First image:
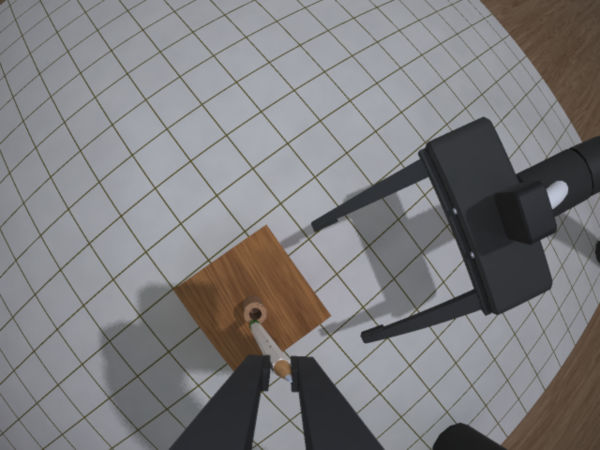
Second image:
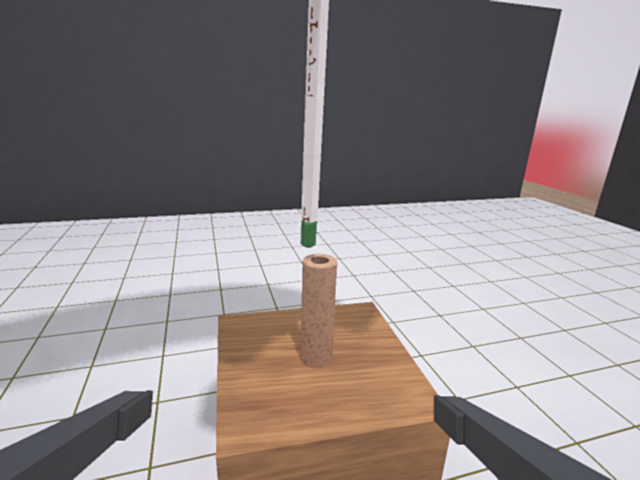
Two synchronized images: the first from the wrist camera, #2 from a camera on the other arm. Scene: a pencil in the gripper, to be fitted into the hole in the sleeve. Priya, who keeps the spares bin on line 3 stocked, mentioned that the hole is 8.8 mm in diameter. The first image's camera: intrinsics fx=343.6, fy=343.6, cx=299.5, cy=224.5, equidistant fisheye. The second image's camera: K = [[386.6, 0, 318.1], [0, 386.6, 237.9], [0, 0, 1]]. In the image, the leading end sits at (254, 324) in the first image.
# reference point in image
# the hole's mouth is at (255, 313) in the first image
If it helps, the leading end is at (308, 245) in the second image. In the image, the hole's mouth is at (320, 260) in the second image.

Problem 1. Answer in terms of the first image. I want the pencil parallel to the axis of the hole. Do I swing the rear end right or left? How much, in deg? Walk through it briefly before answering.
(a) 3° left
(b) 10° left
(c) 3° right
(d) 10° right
Leading end at (254, 324)
50 mm back along its center line: (262, 337)
If it were straight, that would be at (257, 341)
The difference has a component of 4.8 px right
At about 1.86 px/mm, that's 4.8 / 1.86 = 2.6 mm
Its rear end leans asin(2.6 / 50) = 3° that way, so its leading end points left
=> a

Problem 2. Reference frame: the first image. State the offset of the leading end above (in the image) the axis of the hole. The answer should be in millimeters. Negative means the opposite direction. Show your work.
Leading end at (254, 324), hole at (255, 313)
Gap along the axis ≈ 5.8 mm
Pushed straight in, it lands at (253, 323)
Its miss has a component of 9.4 px toward the bottom of the picture
Scale that way ≈ 1.4 px/mm
Offset = 9.4 / 1.4 = 6.7 mm
=> -6.7

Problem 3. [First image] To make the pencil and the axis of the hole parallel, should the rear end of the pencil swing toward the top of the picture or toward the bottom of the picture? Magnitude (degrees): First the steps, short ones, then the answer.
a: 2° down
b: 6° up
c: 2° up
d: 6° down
Leading end at (254, 324)
50 mm back along its center line: (262, 337)
If it were straight, that would be at (257, 341)
The difference has a component of 3.5 px toward the top of the picture
At about 1.79 px/mm, that's 3.5 / 1.79 = 2.0 mm
Its rear end leans asin(2.0 / 50) = 2° that way, so its leading end points toward the bottom of the picture
=> a
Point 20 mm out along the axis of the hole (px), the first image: (256, 318)
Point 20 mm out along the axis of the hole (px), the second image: (321, 219)
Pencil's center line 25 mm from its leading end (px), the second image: (310, 194)
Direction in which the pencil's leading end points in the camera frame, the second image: [-0.05, 0.91, 0.41]
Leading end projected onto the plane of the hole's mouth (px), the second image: (307, 256)

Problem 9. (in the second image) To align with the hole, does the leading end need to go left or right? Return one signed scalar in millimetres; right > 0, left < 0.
5.8
